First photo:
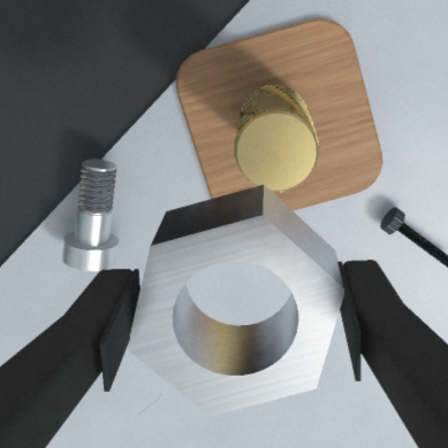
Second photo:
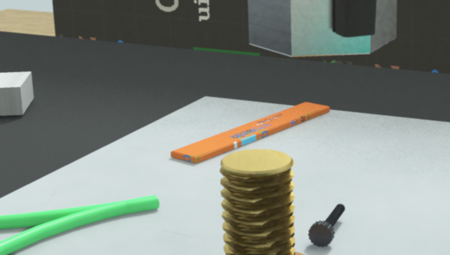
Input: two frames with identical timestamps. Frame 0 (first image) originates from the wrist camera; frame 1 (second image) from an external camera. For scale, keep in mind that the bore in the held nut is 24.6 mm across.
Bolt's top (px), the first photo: (276, 152)
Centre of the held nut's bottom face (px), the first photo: (240, 275)
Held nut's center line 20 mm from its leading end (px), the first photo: (235, 318)
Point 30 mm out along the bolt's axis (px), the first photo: (278, 183)
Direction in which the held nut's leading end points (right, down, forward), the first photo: [-0.03, -0.23, 0.97]
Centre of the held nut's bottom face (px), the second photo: (322, 41)
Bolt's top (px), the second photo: (256, 159)
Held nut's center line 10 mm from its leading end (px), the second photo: (322, 8)
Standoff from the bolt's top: 38 mm
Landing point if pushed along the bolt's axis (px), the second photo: (323, 161)
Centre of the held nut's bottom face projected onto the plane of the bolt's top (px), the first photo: (245, 218)
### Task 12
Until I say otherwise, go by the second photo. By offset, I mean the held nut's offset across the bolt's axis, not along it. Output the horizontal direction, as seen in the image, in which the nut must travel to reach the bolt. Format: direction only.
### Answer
left
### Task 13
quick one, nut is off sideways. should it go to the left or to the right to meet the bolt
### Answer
to the left
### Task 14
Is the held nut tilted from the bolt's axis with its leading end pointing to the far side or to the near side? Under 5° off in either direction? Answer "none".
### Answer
none
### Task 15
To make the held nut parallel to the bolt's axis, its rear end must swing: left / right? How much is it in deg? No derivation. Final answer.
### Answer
0°
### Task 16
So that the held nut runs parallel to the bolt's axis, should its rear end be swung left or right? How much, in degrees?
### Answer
0°
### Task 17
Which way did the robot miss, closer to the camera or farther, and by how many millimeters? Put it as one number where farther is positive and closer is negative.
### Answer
-2 mm
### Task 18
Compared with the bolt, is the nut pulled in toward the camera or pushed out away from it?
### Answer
Pulled in
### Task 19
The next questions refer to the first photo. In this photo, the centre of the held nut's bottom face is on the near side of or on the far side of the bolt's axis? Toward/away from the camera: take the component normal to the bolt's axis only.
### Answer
Far side
